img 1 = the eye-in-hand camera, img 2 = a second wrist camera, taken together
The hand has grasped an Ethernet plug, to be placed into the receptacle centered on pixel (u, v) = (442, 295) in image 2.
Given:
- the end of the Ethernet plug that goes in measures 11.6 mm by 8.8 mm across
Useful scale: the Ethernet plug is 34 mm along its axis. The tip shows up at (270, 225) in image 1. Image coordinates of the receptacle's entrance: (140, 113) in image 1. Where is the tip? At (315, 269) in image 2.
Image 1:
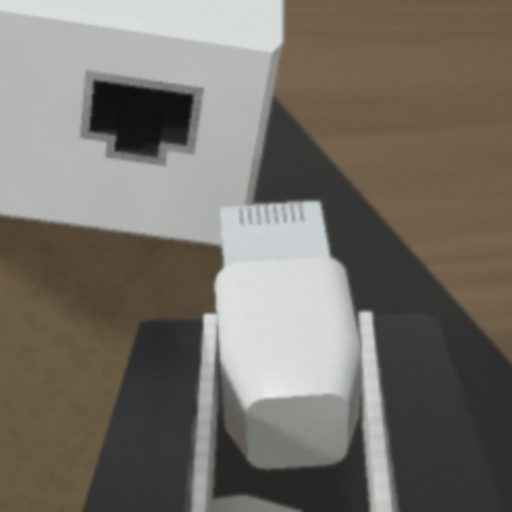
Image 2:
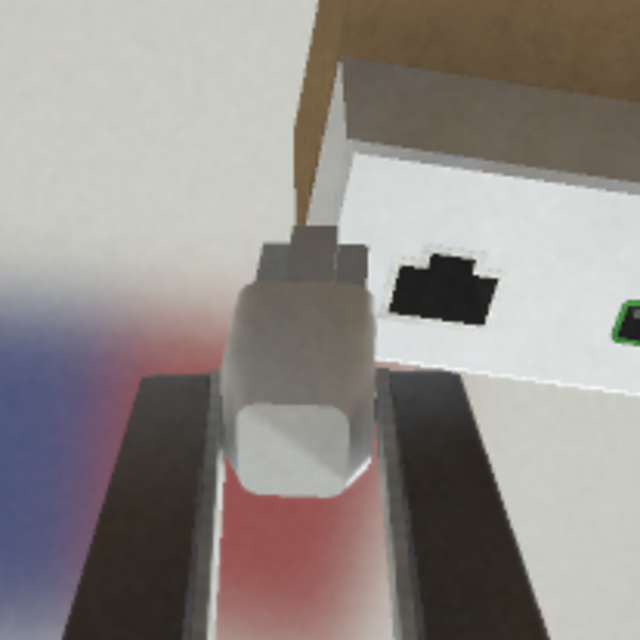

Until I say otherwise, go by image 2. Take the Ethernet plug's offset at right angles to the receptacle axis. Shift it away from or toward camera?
Away

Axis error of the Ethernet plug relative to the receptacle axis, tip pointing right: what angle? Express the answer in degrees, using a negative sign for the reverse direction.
4

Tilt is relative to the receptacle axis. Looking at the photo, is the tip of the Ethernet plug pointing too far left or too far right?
It's pointing too far right.

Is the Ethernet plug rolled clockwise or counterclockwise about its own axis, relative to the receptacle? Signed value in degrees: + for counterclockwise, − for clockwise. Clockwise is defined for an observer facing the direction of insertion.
11

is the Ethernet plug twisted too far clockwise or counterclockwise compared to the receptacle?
counterclockwise

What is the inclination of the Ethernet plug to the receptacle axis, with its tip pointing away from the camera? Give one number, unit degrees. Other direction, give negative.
5

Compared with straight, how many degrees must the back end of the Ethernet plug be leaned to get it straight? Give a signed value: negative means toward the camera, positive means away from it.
+5°
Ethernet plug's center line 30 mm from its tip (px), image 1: (293, 403)
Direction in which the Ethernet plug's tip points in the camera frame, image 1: [-0.07, -0.64, 0.76]
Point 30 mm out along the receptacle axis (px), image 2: (470, 459)
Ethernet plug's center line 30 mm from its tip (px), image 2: (295, 426)
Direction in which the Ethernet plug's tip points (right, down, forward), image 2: [0.10, -0.53, 0.84]
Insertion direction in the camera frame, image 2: [0.02, -0.60, 0.80]
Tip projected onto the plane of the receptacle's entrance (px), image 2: (314, 224)
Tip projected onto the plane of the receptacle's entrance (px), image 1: (270, 184)

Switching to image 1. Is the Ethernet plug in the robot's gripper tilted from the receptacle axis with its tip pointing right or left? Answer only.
Left
